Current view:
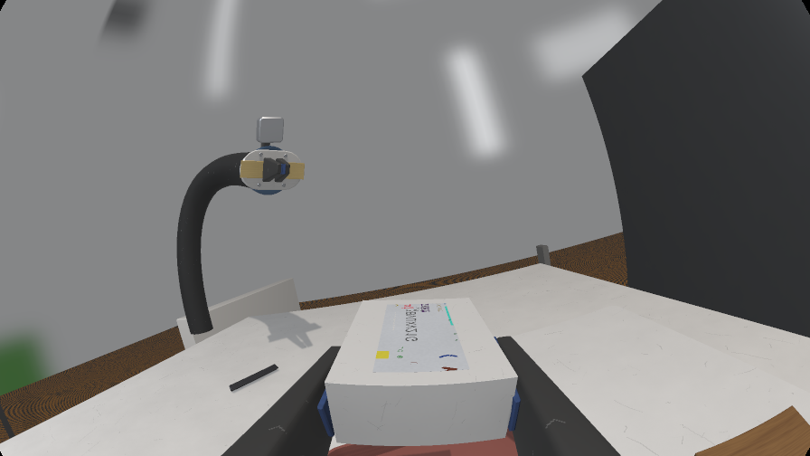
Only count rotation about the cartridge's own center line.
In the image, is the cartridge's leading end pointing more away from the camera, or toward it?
Away
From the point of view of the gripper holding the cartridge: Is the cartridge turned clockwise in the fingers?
Yes
